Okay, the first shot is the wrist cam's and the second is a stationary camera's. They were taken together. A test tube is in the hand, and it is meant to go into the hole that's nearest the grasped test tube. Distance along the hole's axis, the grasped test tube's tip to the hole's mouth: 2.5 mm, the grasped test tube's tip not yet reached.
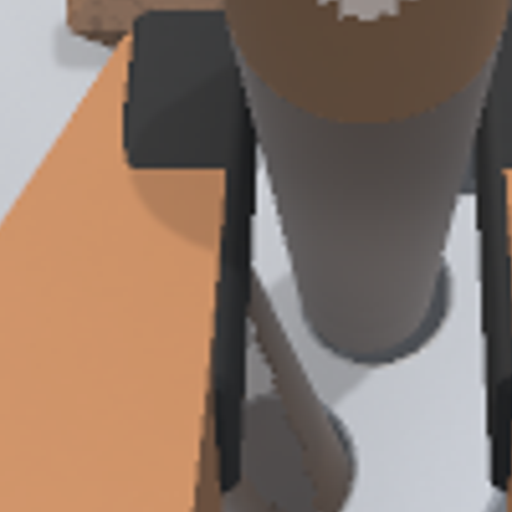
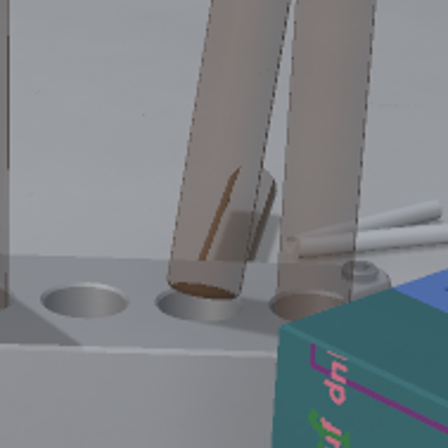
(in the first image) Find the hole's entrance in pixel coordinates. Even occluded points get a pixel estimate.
[376, 293]
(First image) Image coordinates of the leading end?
[365, 286]
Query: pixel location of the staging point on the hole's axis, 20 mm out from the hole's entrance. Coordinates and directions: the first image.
[351, 219]
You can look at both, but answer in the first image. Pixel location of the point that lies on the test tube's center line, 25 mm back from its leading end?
[365, 248]
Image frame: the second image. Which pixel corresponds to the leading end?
[203, 291]
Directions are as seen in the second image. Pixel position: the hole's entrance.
[199, 303]
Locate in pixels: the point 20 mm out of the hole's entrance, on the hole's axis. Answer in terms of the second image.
[205, 190]
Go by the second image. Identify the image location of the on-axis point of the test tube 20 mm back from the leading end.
[222, 172]
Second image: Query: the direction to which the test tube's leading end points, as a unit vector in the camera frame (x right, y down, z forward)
[-0.17, 0.94, 0.29]
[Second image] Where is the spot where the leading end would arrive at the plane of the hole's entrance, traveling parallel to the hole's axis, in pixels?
[202, 304]
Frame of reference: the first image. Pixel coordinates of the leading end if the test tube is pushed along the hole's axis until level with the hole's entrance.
[368, 294]
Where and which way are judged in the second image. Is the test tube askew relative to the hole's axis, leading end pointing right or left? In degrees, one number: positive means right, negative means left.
-6
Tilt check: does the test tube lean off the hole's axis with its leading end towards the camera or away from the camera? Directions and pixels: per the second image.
Towards
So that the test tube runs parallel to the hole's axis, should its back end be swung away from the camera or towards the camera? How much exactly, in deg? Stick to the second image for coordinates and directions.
12° towards
